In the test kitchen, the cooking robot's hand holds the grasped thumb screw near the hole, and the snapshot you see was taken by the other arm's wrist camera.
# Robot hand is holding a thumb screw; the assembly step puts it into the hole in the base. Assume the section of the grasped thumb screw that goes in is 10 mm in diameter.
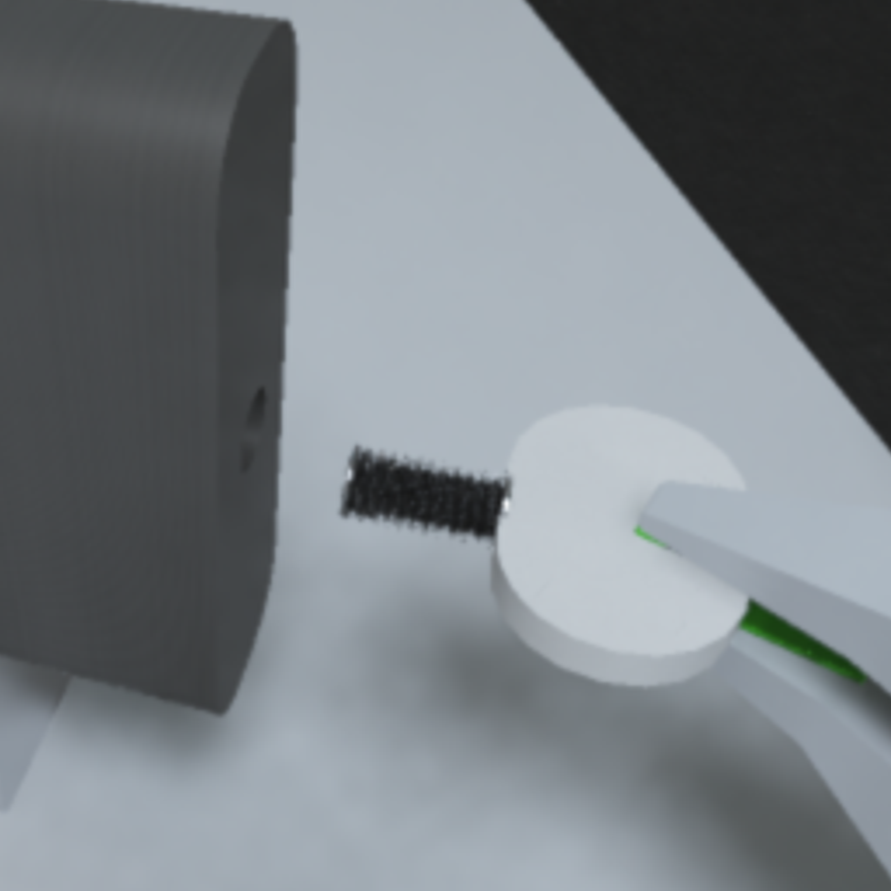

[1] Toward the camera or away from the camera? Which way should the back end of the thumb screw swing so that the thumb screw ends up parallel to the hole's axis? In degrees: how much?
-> 1° toward

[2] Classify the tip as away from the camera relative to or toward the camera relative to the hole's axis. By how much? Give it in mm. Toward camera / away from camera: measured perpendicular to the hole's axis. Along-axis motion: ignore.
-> Can't tell exactly from this view: probably between 2 mm toward and 9 mm away. A closer look or another angle would help.

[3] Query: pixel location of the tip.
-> [347, 481]

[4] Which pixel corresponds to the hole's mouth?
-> [253, 429]

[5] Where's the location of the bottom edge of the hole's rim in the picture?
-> [244, 471]

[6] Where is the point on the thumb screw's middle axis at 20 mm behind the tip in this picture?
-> [508, 513]

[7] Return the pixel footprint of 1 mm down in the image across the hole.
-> 8.0

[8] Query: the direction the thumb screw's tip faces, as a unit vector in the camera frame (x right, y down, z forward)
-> [-0.95, -0.19, 0.24]

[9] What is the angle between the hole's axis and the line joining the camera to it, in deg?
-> 79

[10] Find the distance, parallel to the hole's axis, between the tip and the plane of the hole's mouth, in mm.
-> 12 mm

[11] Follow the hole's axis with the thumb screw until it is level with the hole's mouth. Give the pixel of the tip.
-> [254, 460]

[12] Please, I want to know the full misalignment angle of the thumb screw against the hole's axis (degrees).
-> 1

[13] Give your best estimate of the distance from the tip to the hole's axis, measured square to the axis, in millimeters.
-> 7
